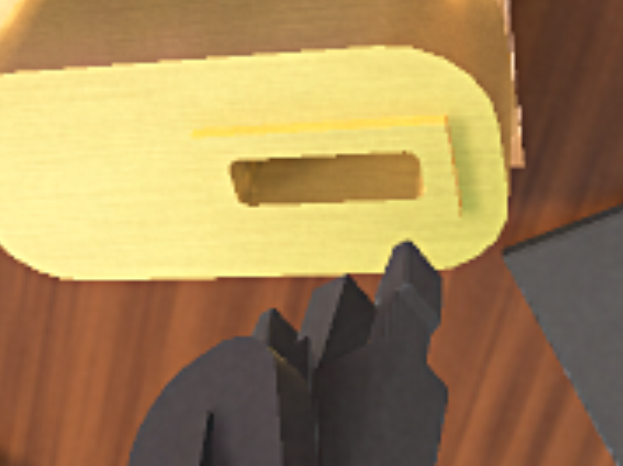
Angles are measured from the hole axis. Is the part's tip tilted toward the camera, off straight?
No.
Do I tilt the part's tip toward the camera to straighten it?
Yes.
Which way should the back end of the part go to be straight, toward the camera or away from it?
Away from the camera, by 5°.
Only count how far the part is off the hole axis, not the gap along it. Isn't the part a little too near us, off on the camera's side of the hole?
Yes
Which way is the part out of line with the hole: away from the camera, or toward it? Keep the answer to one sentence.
It is out of line toward the camera.
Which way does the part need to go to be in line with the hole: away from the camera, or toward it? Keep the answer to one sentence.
It needs to go away from the camera.
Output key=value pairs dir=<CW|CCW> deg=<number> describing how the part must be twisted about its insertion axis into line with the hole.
dir=CW deg=29
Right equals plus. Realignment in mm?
-5 mm
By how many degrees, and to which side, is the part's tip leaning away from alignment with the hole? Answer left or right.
4 degrees, right
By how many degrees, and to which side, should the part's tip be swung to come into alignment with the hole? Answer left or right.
4 degrees, left
